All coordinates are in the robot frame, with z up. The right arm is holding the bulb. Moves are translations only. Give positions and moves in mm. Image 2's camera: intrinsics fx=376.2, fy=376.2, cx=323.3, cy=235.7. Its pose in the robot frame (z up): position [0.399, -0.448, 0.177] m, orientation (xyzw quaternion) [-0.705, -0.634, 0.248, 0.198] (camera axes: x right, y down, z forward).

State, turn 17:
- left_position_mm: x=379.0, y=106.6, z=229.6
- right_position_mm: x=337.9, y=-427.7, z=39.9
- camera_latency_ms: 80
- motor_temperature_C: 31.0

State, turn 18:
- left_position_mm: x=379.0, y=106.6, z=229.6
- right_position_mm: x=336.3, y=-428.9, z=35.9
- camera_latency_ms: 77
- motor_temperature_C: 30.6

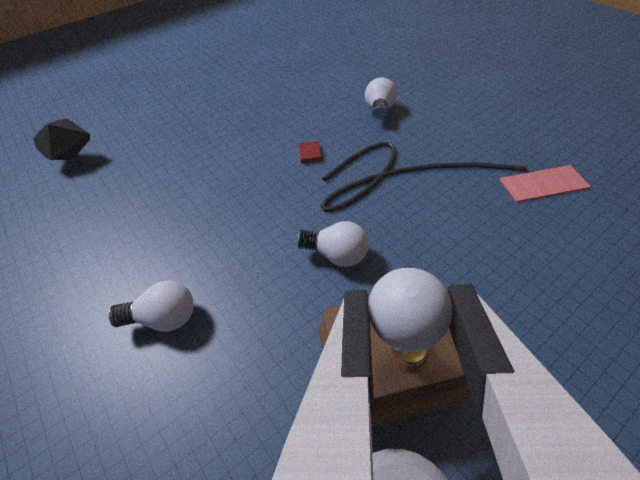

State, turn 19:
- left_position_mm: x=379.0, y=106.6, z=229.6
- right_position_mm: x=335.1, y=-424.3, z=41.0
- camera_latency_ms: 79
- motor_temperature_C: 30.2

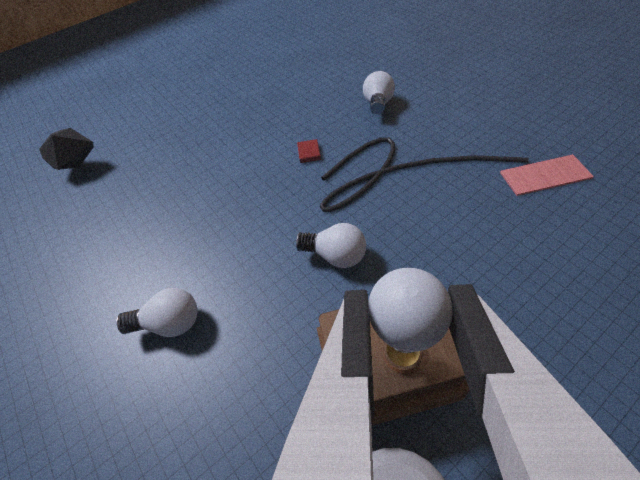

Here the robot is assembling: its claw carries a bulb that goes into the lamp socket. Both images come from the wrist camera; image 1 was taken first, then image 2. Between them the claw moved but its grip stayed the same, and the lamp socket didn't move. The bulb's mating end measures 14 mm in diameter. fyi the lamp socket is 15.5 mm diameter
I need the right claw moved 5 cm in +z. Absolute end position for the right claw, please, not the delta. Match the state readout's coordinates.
x=335.1, y=-424.3, z=91.0

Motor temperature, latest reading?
30.2 C
